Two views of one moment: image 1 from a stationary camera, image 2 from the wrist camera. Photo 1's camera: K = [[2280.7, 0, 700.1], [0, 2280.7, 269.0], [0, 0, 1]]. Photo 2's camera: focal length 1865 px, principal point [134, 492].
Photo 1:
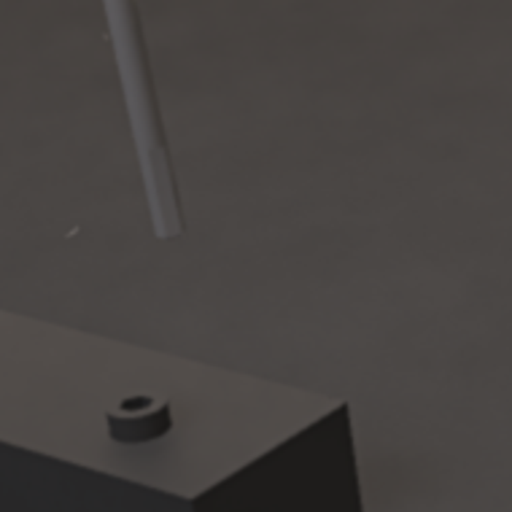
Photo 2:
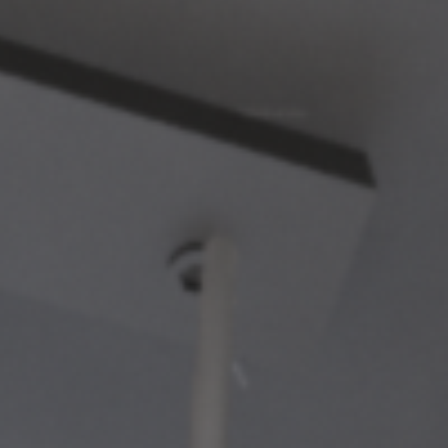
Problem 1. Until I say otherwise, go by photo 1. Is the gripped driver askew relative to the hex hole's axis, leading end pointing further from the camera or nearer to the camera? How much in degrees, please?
Further, 1°

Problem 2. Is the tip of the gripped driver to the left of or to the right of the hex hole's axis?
Right

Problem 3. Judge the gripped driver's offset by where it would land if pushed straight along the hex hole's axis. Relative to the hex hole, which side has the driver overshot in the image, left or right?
Right

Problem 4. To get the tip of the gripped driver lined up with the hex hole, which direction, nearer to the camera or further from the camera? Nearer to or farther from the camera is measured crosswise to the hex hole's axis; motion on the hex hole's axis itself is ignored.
Nearer

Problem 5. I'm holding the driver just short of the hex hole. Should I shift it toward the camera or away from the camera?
I should shift it toward the camera.

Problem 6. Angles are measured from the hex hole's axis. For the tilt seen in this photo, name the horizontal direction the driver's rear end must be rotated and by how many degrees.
Right, 3°

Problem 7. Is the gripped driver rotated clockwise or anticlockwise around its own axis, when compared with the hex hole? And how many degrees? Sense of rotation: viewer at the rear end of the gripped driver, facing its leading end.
Hard to tell from this view: probably between 28° clockwise and 10° anticlockwise. I'd look again from closer, or from another side.

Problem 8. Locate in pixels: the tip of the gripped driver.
[171, 234]

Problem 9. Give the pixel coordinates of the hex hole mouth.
[136, 403]

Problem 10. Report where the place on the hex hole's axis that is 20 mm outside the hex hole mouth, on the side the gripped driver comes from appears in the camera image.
[103, 223]

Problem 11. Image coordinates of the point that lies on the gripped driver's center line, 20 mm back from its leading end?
[131, 51]

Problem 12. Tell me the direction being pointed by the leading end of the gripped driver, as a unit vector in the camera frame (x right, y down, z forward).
[0.10, 0.90, 0.42]

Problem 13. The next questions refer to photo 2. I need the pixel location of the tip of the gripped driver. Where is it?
[220, 249]

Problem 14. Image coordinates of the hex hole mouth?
[196, 278]

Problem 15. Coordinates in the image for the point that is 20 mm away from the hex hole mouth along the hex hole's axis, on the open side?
[196, 348]

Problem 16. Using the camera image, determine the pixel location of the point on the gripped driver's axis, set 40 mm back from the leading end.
[209, 429]

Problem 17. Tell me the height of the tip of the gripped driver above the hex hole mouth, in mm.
15.4 mm

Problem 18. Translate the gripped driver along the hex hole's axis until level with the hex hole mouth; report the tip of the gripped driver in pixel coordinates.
[218, 201]

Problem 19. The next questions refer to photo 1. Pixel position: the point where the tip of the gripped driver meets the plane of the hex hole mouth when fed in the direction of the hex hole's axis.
[194, 368]

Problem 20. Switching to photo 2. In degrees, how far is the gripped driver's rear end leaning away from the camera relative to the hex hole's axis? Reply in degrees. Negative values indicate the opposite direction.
+2

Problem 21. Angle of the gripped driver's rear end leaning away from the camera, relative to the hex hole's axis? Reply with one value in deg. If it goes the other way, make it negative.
+2
